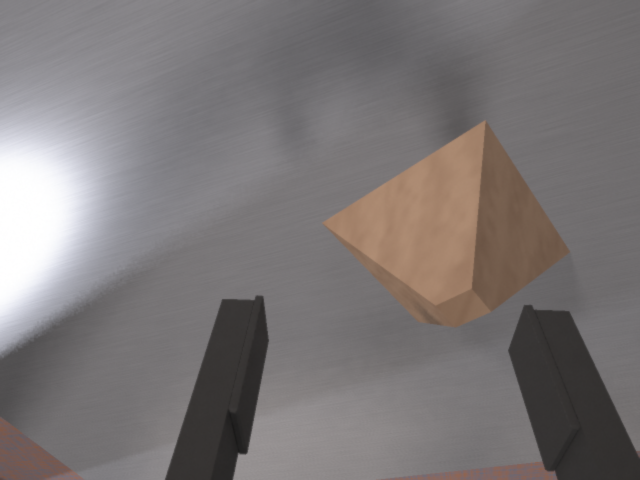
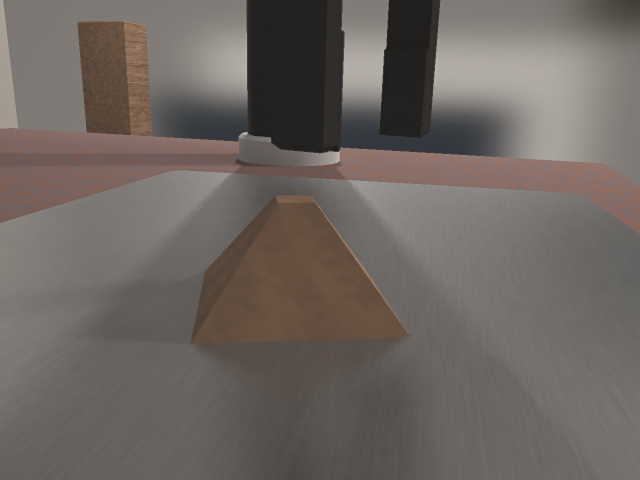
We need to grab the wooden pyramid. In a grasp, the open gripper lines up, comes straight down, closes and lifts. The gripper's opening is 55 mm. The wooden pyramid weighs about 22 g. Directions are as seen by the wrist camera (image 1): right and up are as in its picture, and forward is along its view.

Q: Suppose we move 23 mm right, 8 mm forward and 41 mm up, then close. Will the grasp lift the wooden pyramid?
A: No
